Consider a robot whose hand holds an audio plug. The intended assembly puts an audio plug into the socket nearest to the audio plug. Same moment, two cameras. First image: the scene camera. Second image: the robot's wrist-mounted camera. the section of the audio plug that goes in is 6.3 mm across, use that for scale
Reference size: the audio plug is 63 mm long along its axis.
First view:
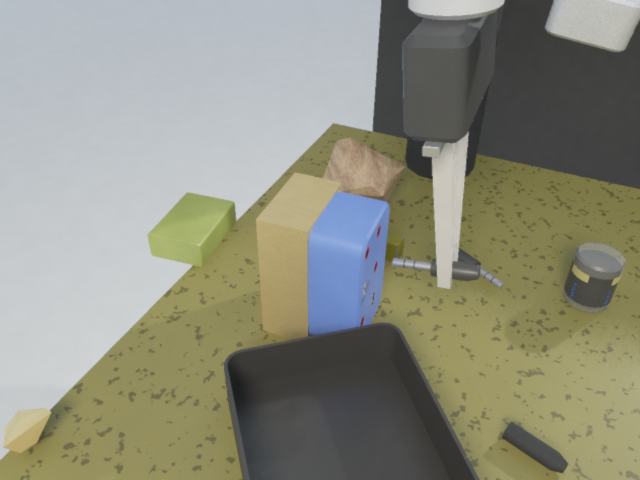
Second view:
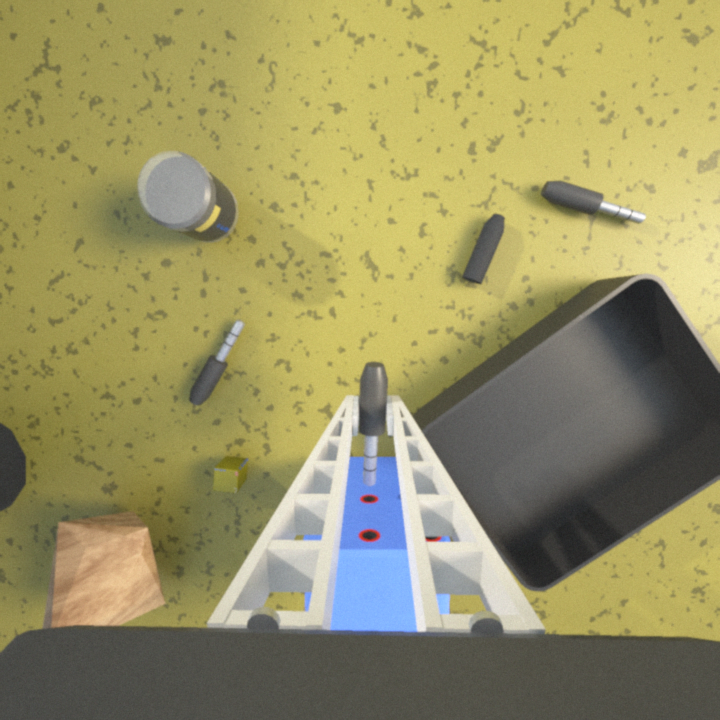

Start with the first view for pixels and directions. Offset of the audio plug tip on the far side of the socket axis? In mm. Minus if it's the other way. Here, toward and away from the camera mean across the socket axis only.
-5.5
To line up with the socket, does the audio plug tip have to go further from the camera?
yes
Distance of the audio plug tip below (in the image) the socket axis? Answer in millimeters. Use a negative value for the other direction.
-6.5
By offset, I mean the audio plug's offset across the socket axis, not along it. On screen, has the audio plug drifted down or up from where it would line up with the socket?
Up
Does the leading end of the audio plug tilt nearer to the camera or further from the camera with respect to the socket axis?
further
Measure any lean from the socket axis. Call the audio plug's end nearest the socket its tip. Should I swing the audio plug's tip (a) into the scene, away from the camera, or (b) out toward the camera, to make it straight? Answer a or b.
b
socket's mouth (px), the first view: (375, 266)
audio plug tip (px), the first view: (392, 262)
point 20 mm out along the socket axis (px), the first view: (401, 273)
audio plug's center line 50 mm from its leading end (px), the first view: (460, 271)
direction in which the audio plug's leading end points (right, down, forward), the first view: [-0.90, -0.11, 0.42]
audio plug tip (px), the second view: (369, 483)
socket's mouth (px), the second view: (369, 498)
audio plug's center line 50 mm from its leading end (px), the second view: (373, 391)
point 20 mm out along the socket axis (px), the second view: (368, 462)
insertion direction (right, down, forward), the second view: [0.01, 0.99, 0.13]
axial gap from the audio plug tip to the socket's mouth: 12.6 mm
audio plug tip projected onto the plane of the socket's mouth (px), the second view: (369, 507)
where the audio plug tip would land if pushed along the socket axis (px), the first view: (376, 257)
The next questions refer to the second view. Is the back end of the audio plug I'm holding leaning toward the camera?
Yes.
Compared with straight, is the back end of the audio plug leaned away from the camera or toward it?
Toward the camera
